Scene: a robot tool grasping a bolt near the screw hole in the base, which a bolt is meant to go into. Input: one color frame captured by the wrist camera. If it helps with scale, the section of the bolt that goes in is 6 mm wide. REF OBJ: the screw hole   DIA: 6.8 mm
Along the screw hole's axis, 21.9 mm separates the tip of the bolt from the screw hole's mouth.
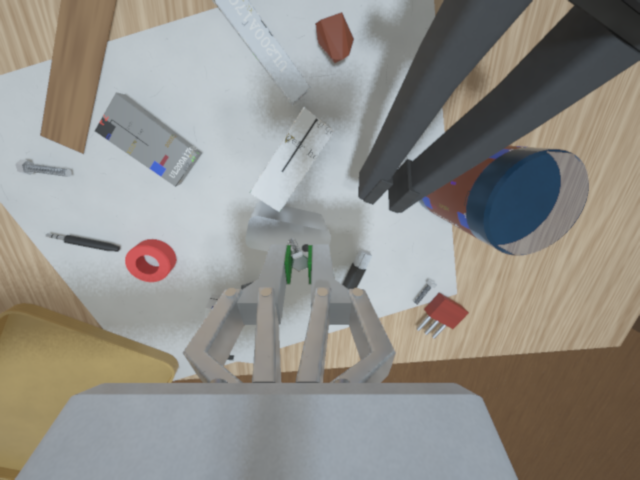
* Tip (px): [292, 242]
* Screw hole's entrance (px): [305, 248]
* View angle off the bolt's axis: 25°
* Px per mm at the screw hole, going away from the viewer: 1.2
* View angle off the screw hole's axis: 25°
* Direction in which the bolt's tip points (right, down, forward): [-0.26, -0.38, 0.89]
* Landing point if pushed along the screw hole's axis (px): [291, 230]
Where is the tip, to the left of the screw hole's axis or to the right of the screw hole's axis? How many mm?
9.2 mm left
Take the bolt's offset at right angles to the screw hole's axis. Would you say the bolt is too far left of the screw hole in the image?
Yes
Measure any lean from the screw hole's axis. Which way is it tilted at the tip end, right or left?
left
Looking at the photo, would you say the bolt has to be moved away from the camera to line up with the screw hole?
Yes
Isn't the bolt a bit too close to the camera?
Yes
